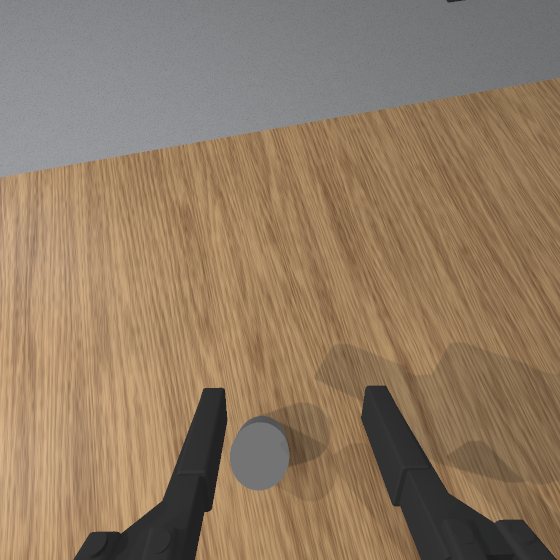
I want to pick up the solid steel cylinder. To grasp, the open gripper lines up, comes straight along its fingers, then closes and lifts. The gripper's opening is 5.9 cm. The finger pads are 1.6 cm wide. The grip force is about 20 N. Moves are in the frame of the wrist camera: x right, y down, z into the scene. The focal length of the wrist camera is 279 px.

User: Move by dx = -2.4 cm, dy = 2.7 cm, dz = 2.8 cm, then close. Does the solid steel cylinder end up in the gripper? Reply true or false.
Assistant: true

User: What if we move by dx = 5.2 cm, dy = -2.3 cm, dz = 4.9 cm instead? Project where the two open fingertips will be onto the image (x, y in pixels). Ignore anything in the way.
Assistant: (327, 329) and (423, 328)

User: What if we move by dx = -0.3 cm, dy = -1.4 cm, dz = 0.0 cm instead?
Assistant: (218, 373) and (355, 371)

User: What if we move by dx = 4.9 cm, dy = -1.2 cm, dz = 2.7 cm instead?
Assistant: (329, 358) and (439, 357)

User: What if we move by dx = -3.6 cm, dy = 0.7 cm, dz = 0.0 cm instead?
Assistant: (141, 421) and (279, 419)

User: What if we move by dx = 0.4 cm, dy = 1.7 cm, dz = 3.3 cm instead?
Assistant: (244, 409) and (352, 407)

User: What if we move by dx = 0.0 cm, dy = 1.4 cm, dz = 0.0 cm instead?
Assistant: (226, 437) and (362, 434)

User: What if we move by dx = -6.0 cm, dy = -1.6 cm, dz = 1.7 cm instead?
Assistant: (109, 355) and (230, 354)
